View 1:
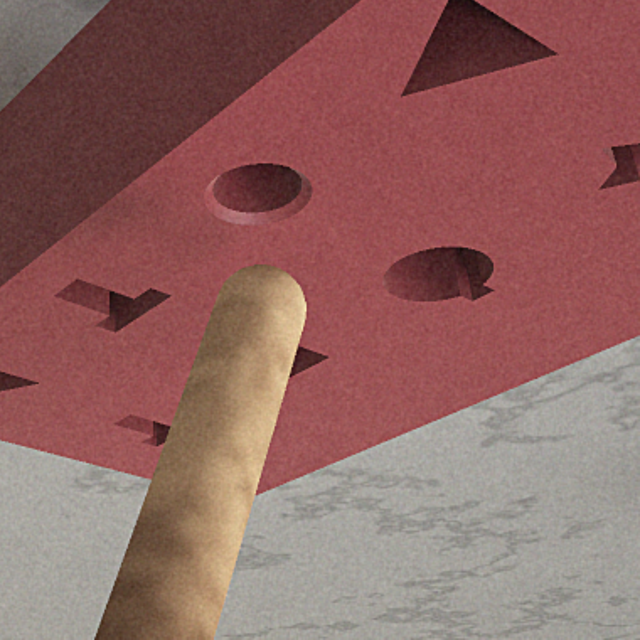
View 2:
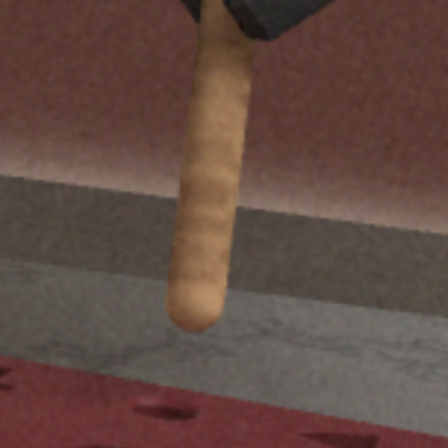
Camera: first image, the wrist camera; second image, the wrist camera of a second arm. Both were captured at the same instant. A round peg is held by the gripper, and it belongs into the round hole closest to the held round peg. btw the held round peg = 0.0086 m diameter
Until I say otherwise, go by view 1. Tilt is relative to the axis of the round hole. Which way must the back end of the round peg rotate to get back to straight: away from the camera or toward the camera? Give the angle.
Away from the camera, 12.0°

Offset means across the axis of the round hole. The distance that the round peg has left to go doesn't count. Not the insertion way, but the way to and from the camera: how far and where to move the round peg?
2.9 mm farther from the camera

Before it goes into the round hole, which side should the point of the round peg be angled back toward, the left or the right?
It should be angled back toward the left.
